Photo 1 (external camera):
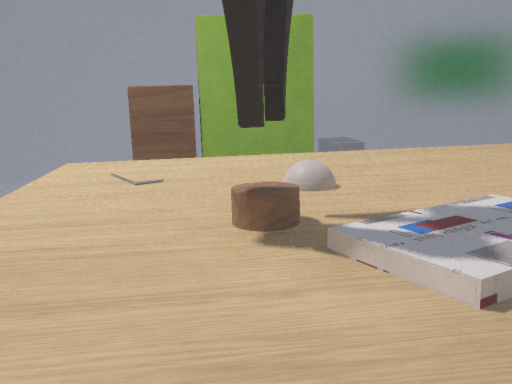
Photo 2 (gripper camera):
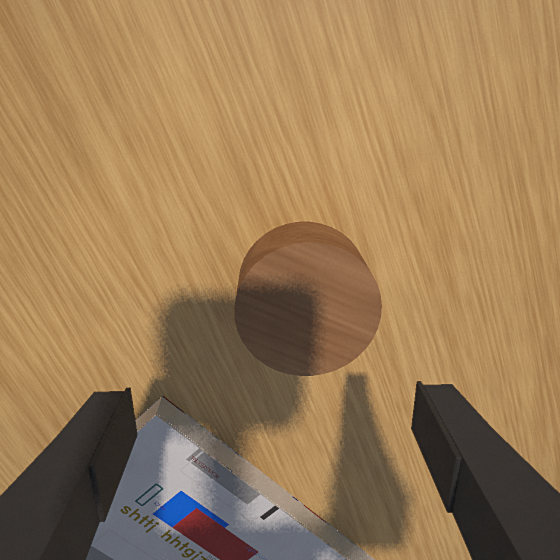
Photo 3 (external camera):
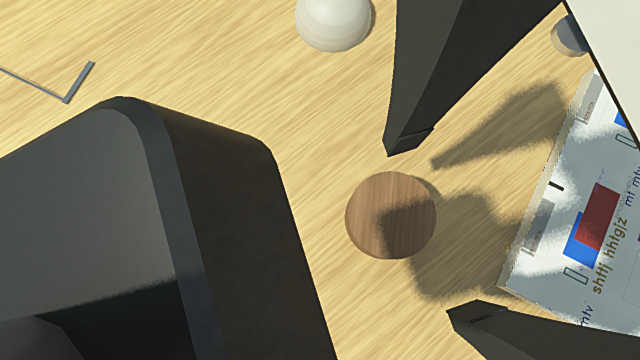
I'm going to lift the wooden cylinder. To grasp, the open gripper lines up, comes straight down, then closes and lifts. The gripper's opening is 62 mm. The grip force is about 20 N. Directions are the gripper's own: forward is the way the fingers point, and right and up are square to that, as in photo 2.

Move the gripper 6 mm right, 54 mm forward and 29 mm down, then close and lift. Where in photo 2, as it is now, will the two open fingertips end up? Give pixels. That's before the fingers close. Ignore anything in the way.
(200, 382) and (376, 378)

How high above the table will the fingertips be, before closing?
11 mm

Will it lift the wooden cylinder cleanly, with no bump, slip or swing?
No
